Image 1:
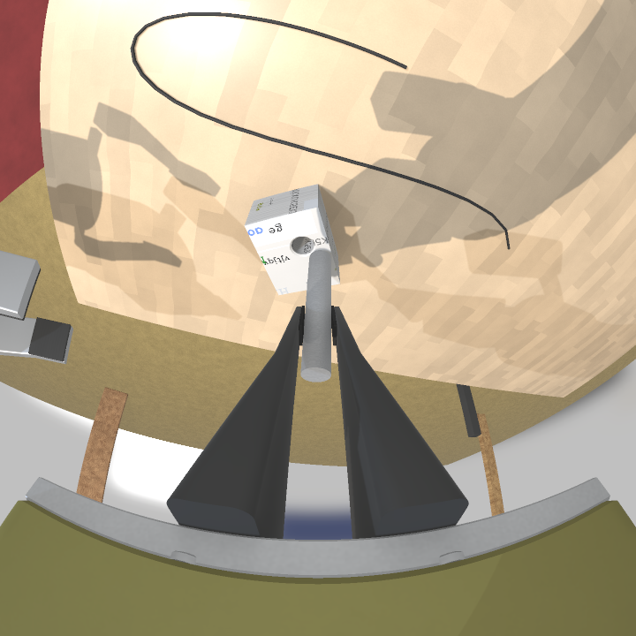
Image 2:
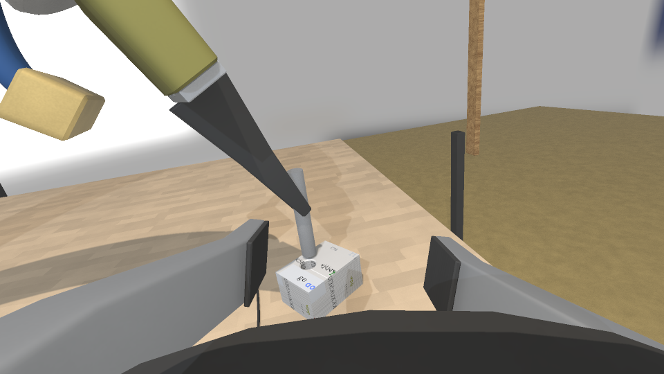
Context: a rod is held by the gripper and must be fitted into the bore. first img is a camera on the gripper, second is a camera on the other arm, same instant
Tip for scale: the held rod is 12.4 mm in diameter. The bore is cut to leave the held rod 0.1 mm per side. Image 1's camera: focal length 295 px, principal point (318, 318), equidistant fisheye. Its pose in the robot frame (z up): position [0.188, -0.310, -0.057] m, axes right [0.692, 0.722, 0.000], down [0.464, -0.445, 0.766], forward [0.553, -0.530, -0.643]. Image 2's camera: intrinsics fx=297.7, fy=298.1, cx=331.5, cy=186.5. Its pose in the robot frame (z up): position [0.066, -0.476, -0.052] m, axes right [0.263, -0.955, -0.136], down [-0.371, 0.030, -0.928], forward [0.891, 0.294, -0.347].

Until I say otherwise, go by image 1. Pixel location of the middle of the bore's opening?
(302, 246)
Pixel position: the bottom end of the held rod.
(320, 258)
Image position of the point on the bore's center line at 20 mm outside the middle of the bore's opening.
(301, 269)
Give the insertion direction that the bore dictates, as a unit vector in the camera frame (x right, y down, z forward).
[0.00, -0.77, 0.64]
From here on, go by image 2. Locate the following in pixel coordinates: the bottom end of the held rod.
(309, 253)
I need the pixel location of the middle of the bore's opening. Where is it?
(308, 264)
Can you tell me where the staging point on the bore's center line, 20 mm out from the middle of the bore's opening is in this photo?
(304, 242)
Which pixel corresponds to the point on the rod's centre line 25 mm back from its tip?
(304, 227)
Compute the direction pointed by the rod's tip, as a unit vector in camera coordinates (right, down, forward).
[0.12, 0.92, 0.37]
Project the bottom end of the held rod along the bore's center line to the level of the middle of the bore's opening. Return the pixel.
(309, 255)
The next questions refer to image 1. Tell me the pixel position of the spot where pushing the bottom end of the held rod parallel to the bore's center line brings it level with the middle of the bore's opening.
(320, 255)
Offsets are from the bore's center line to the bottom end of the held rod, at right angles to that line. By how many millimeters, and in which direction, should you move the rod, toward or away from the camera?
6.1 mm toward the camera
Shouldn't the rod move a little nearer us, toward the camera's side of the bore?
Yes
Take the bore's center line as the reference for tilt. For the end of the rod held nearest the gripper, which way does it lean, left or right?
left
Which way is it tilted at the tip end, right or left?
right
